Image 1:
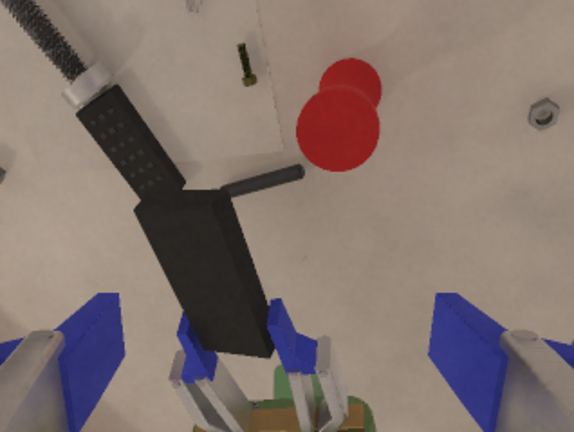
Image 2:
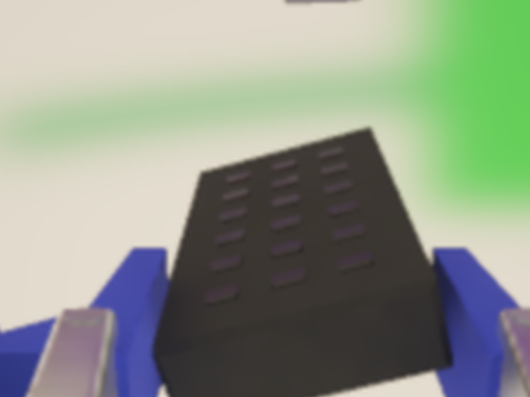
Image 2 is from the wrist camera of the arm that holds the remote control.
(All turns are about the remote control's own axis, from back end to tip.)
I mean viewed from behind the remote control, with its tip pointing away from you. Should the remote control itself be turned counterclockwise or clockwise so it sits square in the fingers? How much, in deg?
Clockwise, 15°
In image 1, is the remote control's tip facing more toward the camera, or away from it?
Toward
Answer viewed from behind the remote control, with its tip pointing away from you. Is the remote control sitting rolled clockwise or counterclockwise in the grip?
Counterclockwise
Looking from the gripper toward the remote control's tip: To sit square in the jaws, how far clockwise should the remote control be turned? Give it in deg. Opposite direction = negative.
15
